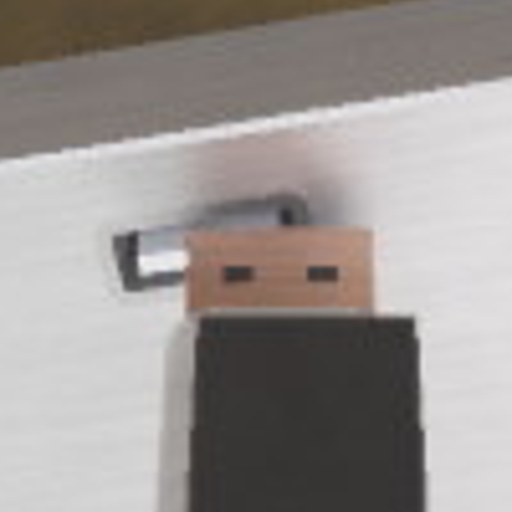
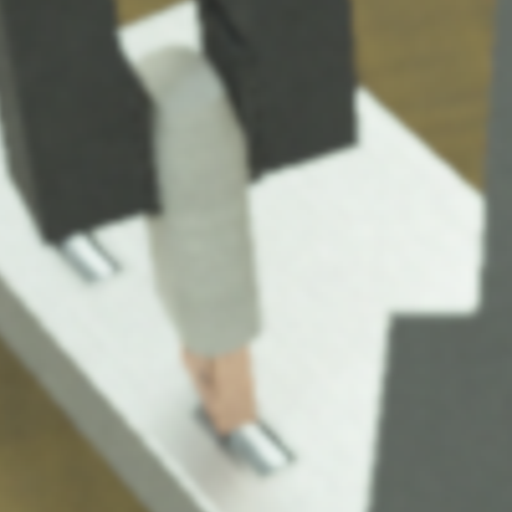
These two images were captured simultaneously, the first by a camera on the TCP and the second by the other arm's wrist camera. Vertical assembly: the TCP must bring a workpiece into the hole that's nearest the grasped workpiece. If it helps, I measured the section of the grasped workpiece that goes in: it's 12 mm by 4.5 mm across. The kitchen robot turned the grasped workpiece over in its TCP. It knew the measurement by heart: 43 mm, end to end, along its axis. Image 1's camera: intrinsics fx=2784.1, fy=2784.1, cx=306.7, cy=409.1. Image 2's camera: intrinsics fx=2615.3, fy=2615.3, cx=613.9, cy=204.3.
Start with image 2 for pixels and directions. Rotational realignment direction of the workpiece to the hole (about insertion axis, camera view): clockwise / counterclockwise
counterclockwise

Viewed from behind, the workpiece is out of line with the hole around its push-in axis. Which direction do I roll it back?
Counterclockwise

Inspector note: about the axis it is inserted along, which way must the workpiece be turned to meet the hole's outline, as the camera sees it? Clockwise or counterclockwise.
counterclockwise

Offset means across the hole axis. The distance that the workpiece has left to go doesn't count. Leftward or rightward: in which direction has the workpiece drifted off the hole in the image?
Leftward

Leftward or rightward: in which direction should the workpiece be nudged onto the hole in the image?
Rightward

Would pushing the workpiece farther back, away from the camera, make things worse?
Yes

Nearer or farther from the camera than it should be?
farther

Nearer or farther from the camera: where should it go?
nearer
